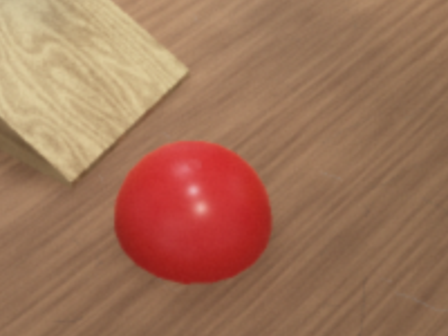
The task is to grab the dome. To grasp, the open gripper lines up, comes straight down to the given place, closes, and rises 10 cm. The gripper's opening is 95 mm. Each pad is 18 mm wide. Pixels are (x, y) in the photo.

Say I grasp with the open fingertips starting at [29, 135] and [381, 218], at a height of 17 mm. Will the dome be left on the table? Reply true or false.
true
